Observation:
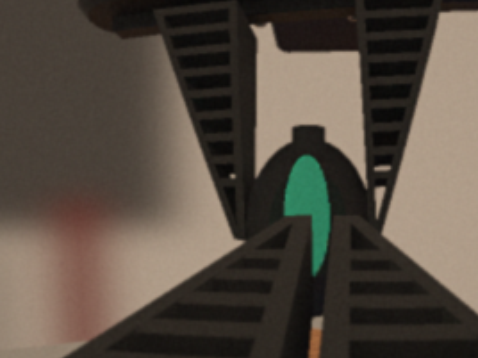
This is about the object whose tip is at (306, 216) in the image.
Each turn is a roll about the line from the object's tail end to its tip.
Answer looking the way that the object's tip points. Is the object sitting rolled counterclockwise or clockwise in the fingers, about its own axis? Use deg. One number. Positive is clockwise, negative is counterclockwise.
-2

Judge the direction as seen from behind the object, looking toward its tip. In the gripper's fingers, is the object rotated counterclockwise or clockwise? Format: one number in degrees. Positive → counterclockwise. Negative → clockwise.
2

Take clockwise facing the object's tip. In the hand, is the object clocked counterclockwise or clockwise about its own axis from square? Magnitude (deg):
2 degrees clockwise
